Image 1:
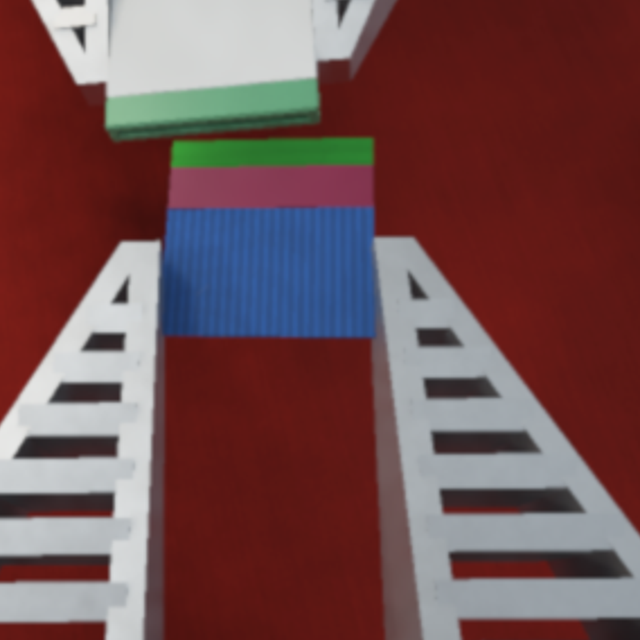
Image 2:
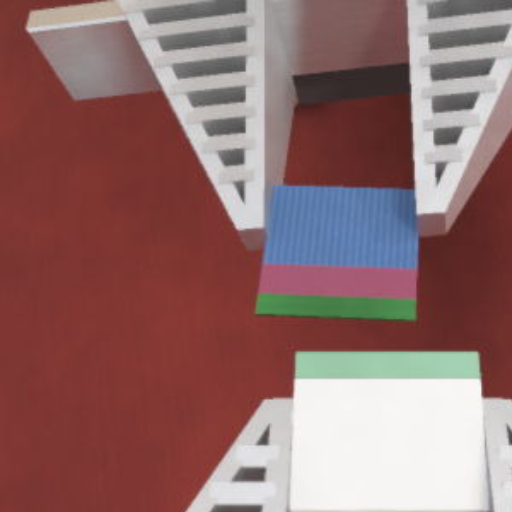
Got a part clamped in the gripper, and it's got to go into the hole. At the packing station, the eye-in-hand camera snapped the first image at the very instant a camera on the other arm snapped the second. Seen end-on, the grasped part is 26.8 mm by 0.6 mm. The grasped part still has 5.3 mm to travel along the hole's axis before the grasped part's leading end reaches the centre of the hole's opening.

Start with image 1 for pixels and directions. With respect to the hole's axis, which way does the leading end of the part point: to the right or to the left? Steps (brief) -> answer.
Leading end at (271, 140)
20 mm back along its center line: (267, 281)
If it were straight, that would be at (276, 280)
The difference has a component of 9.2 px to the left
At about 7.95 px/mm, that's 9.2 / 7.95 = 1.2 mm
Its tail end leans asin(1.2 / 20) = 3° that way, so its leading end points to the right
So: Right
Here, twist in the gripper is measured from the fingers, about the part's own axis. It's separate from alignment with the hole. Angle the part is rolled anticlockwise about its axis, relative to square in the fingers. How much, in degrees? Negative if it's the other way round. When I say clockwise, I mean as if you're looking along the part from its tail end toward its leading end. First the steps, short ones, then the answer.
Across its leading end, its midline runs from (177, 142) to (368, 138)
Square in the fingers, that would run from (176, 137) to (367, 143)
So it's rolled about 6° anticlockwise
So: 6
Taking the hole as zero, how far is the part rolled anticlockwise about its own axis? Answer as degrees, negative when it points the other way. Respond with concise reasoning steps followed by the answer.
Across its leading end, its midline runs from (177, 142) to (368, 138)
Matched to the hole, that would run from (177, 143) to (368, 137)
So it's rolled about 1° clockwise
So: -1
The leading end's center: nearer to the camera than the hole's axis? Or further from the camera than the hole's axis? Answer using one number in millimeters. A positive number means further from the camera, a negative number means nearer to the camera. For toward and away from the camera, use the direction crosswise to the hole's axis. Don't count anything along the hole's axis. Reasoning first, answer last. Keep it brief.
Image 1: leading end at (271, 140), hole at (212, 126)
Image 2: leading end at (335, 317), hole at (386, 356)
Let g be the gap along the axis, d the offset away from image 1's camera, and s the offset to the right in image 1
s ≈ 8.2 mm
In image 1 it looks 1.9 mm out along the axis: 0.86 g + 0.51 d - 0.02 s = 1.9
In image 2 it looks 6.5 mm out along the axis: 0.89 g - 0.45 d - 0.04 s = 6.5
Solving: g = 5.2 mm, d = -4.8 mm
So: -4.8
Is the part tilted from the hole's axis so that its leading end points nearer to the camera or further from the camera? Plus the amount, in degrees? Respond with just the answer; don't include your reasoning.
Nearer, 1°
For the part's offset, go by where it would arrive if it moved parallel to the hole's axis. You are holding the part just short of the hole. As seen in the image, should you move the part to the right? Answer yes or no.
No
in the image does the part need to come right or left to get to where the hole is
left
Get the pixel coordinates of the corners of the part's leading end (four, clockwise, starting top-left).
(176, 141), (368, 137), (368, 139), (177, 143)
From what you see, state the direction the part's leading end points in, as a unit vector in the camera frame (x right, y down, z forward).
[0.05, -0.93, 0.38]
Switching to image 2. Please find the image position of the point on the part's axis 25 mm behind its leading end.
(345, 197)
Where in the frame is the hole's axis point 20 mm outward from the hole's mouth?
(385, 257)
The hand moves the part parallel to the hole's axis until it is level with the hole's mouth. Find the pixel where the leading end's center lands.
(334, 345)
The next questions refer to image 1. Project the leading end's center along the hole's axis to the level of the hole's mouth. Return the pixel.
(270, 106)
